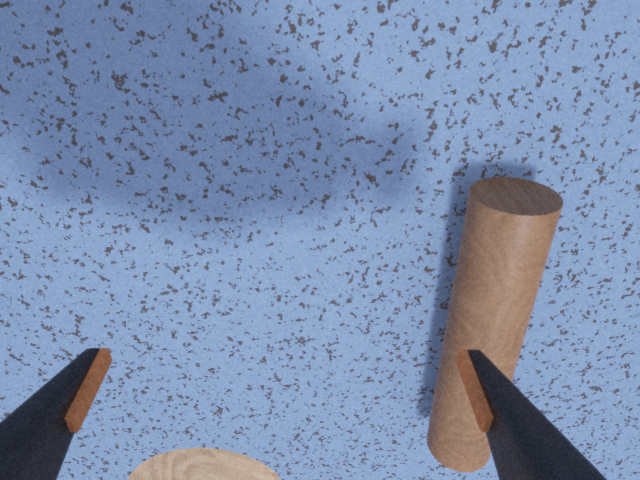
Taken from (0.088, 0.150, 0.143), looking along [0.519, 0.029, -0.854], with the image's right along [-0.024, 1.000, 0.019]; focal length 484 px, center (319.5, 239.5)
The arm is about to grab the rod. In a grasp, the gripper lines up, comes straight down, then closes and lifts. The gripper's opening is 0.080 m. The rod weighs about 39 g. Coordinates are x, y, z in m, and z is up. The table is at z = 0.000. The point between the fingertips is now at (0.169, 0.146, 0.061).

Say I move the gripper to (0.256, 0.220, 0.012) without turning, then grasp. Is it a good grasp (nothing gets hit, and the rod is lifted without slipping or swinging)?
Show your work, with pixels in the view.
Open fingertips: (374, 423) and (564, 423)
Their height above the table: 0.012 m
Way in: clear.
The fingers overlap it by 0.015 m from their tips.
Width at the pads: 0.026 m
Once gripped, the pads press on it head-on.
Weight: about 39 g
Center of mass: (481, 340), 0.047 m horizontally from the middle of where it's gripped
The pads can hold that.
Answer: Yes
